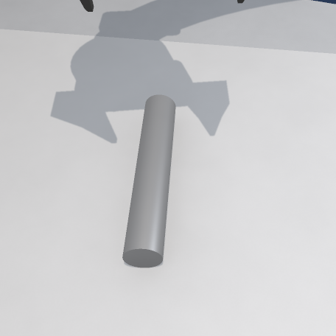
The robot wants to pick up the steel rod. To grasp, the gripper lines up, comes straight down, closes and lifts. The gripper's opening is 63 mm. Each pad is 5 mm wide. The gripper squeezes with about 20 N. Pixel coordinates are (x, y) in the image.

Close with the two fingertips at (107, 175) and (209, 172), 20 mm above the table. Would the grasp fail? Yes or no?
Yes
